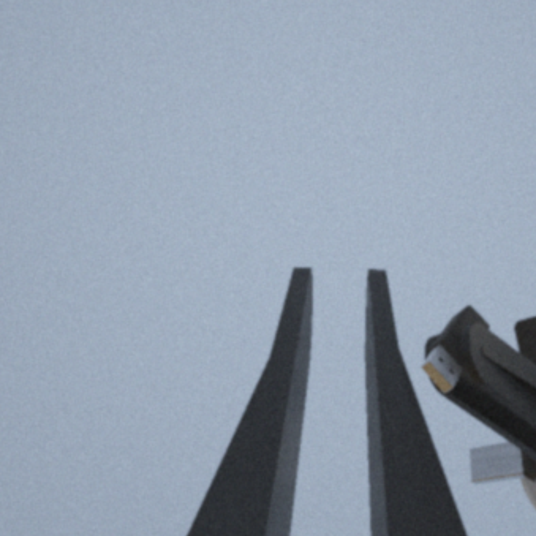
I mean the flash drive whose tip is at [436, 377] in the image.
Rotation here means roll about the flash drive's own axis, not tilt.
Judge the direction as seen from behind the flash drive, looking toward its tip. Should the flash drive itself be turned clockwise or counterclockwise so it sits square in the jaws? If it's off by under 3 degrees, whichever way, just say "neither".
counterclockwise
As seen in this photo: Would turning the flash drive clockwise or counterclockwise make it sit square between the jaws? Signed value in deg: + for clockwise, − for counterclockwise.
19
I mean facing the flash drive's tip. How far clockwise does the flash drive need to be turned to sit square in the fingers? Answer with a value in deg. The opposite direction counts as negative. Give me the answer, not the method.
19
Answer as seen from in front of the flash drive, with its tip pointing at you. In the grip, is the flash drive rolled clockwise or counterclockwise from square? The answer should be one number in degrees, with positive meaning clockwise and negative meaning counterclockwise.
-19
